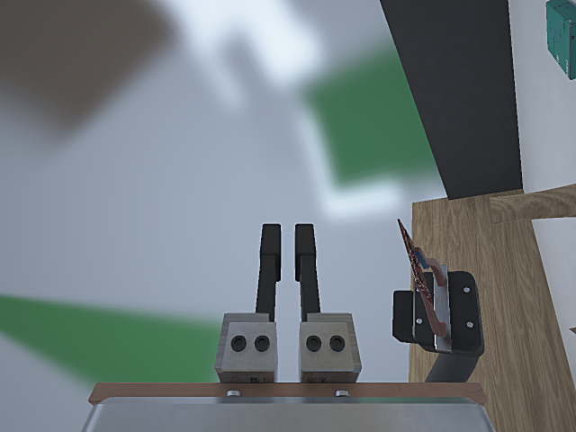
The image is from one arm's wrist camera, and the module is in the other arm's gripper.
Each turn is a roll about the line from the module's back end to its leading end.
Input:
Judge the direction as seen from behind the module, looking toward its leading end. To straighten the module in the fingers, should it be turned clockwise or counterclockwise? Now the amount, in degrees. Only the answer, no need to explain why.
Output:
Counterclockwise, 15°
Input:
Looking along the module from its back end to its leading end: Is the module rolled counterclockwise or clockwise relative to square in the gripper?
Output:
Clockwise
